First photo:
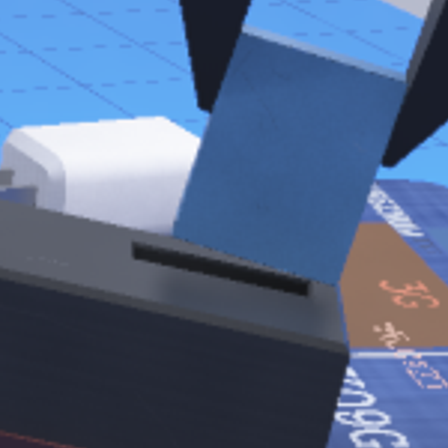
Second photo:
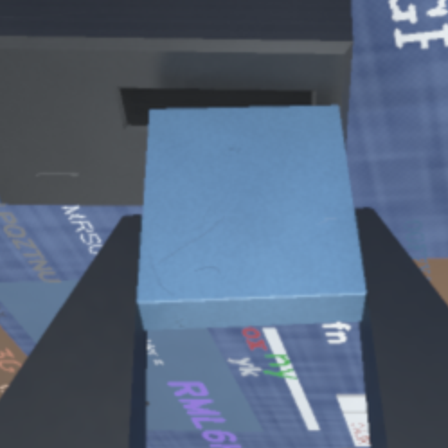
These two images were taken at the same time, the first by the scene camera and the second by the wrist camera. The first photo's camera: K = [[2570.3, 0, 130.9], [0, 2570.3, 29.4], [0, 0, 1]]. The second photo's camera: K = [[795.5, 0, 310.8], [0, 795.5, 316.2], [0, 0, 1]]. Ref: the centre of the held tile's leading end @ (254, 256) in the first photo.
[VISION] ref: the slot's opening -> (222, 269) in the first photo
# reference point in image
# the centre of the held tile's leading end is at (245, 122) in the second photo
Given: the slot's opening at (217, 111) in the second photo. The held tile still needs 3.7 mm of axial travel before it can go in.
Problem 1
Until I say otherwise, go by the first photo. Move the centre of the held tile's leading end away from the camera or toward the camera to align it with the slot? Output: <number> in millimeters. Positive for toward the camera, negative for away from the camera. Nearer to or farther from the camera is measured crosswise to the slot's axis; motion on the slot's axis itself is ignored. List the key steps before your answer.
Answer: The first photo: leading end at (254, 256), slot at (222, 269)
The second photo: leading end at (245, 122), slot at (217, 111)
Let g be the gap along the axis, d the offset away from the first photo's camera, and s the offset to the right in the first photo
s ≈ 5.2 mm
In the first photo it looks 3.9 mm out along the axis: 0.94 g + 0.33 d = 3.9
In the second photo it looks 1.3 mm out along the axis: 0.64 g - 0.77 d - 0.05 s = 1.3
Solving: g = 3.8 mm, d = 1.1 mm
=> +1.1
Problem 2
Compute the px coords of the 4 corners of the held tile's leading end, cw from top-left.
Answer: (172, 225), (335, 275), (336, 287), (171, 237)
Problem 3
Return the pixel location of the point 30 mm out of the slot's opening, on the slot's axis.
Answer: (259, 121)
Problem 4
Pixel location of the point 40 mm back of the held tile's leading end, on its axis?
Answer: (320, 61)
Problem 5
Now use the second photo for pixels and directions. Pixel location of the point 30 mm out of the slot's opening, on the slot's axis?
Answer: (204, 235)
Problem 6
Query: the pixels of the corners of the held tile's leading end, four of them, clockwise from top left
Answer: (149, 108), (338, 104), (336, 135), (154, 140)
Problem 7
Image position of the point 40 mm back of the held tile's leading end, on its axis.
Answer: (253, 302)
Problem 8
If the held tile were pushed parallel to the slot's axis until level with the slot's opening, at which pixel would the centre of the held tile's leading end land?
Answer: (246, 108)
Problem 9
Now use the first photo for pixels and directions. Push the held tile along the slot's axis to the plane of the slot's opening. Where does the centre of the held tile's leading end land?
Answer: (249, 274)
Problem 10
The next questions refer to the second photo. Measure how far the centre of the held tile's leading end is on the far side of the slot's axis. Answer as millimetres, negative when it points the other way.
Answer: -1.3
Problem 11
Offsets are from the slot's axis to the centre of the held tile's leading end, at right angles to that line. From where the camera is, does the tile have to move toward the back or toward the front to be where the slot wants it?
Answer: back
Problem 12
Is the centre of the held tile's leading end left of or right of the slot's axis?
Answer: Right
